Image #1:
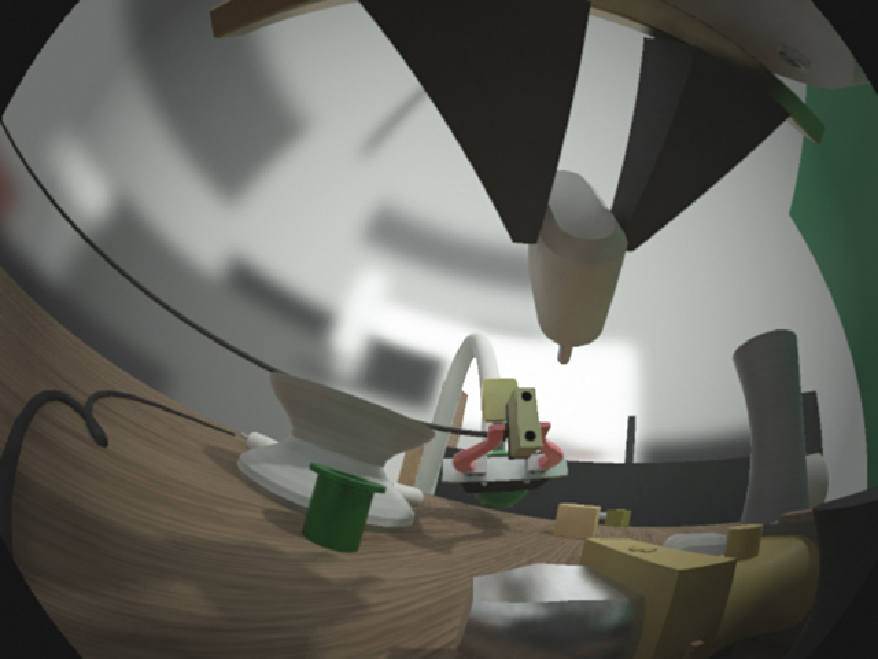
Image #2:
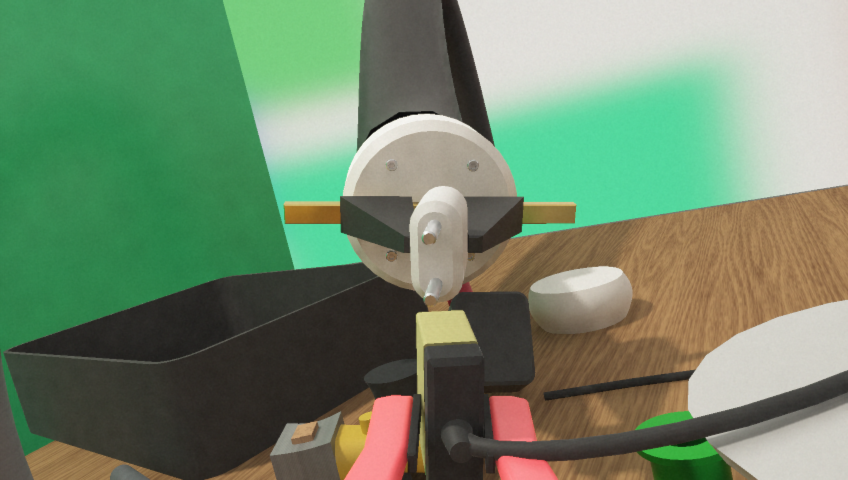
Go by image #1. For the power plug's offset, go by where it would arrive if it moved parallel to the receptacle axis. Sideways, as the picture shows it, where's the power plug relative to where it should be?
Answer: Too far left
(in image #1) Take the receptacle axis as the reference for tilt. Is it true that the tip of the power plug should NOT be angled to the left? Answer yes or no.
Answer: no
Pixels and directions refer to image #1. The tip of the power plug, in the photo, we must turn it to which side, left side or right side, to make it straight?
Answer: left
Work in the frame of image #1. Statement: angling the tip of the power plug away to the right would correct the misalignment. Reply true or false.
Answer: false
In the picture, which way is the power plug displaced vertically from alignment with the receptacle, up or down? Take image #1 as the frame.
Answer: Up
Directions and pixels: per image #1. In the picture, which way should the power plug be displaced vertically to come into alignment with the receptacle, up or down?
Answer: Down
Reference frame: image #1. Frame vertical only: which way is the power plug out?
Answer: Toward the top
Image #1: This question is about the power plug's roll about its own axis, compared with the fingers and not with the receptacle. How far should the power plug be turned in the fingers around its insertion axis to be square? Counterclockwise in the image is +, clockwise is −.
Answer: 2°
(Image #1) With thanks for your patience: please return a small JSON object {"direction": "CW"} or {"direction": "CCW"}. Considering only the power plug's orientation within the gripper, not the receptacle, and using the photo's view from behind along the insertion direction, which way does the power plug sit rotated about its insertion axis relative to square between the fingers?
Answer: {"direction": "CW"}
